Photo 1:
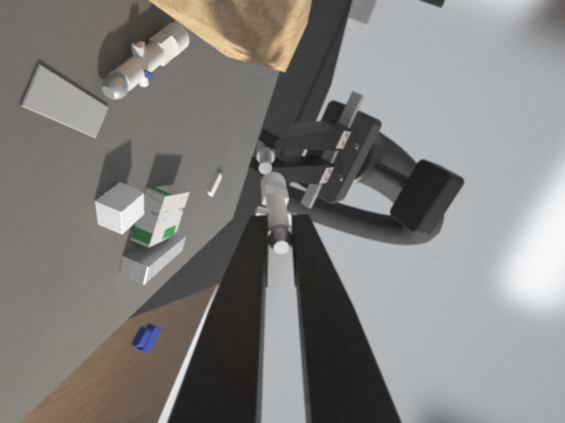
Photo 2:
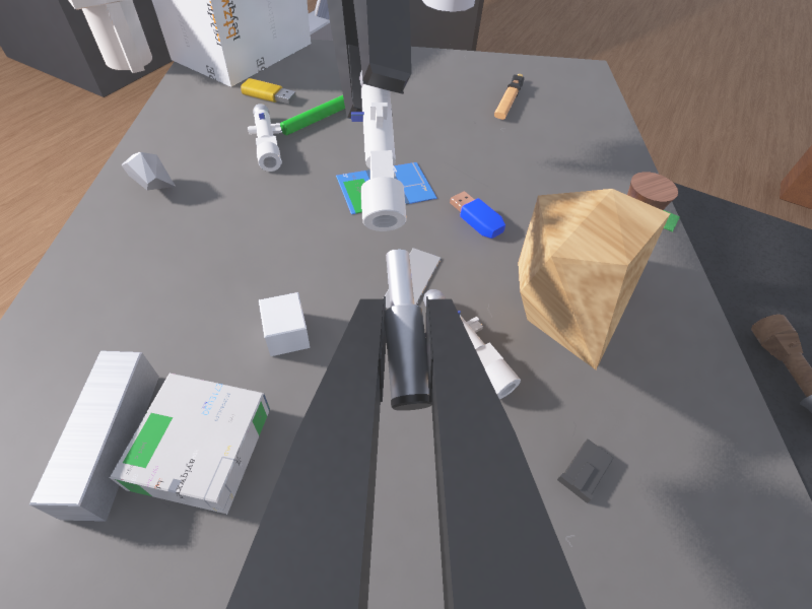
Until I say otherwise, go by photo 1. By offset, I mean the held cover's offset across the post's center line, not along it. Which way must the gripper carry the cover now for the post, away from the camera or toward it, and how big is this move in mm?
Toward the camera, 5.5 mm.
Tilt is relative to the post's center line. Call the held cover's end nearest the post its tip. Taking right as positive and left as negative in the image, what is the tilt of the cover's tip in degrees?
-3°
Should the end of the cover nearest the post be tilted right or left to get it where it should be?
right
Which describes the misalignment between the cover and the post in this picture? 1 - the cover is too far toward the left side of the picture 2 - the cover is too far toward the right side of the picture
2
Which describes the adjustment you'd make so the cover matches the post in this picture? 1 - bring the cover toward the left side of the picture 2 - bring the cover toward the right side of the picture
1
